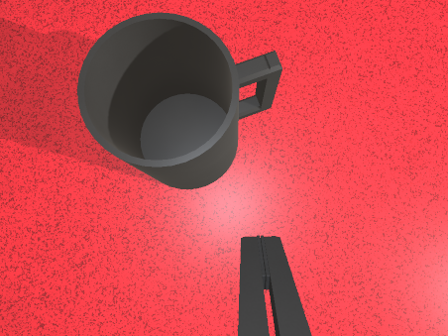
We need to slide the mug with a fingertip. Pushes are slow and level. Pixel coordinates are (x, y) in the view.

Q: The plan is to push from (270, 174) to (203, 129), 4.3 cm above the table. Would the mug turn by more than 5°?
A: No.
